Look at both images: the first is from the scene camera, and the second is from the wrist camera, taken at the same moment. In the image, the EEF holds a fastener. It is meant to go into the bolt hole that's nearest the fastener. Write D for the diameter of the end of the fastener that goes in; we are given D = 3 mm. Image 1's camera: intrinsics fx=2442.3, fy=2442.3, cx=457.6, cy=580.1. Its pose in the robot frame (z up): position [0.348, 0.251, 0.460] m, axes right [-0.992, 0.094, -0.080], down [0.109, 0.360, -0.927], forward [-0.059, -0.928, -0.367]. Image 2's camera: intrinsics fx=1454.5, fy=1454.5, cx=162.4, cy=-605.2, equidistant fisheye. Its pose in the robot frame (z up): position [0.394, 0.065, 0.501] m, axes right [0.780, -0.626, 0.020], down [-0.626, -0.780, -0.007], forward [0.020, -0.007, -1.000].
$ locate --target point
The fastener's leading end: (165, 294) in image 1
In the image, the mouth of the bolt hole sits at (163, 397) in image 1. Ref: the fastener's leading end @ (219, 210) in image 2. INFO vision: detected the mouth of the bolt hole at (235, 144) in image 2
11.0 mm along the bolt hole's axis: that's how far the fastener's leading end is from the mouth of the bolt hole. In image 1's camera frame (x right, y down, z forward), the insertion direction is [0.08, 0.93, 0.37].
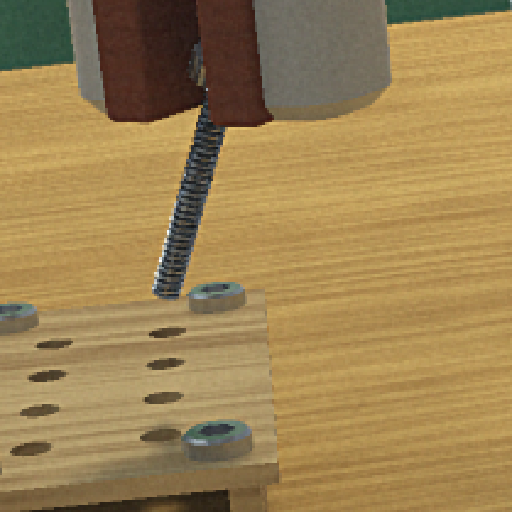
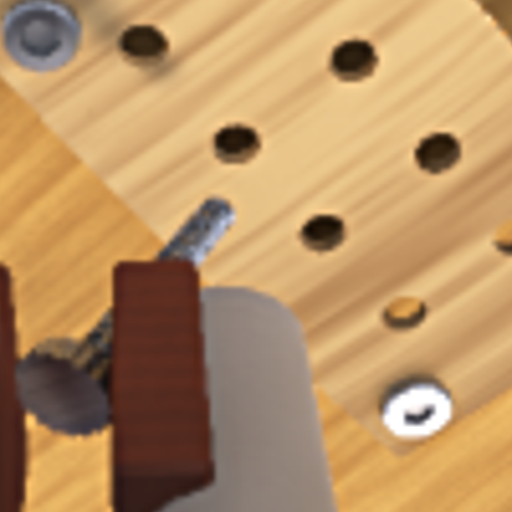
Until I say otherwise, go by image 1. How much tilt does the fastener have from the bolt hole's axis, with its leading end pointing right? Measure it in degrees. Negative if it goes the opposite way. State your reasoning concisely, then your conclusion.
Leading end at (165, 294)
10 mm back along its center line: (189, 207)
If it were straight, that would be at (152, 195)
The difference has a component of 34.4 px right
At about 10.29 px/mm, that's 34.4 / 10.29 = 3.3 mm
Its rear end leans asin(3.3 / 10) = 19° that way, so its leading end points left
Final answer: -19
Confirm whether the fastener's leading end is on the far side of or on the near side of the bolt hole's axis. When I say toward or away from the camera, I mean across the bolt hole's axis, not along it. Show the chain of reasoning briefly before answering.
Image 1: leading end at (165, 294), bolt hole at (163, 397)
Image 2: leading end at (219, 210), bolt hole at (235, 144)
Let g be the gap along the axis, d the offset away from image 1's camera, and s the offset to the right in image 1
s ≈ 1.5 mm
In image 1 it looks 10.2 mm out along the axis: 0.96 g + 0.29 d = 10.2
In image 2 it looks 5.2 mm out along the axis: 0.49 g + 0.72 d + 0.49 s = 5.2
Solving: g = 11.0 mm, d = -1.3 mm
Final answer: near side
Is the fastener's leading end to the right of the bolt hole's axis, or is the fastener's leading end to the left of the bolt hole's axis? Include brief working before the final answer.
Leading end at (165, 294), bolt hole at (163, 397)
Gap along the axis ≈ 11.0 mm
Pushed straight in, it lands at (178, 399)
Its miss has a component of 15.2 px right
Scale that way ≈ 9.92 px/mm
Offset = 15.2 / 9.92 = 1.5 mm
Final answer: right
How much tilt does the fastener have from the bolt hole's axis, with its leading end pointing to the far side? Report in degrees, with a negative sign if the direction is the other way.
17
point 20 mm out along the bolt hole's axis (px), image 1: (138, 204)
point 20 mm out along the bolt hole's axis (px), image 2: (254, 271)
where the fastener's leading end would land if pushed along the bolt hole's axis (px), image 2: (211, 145)
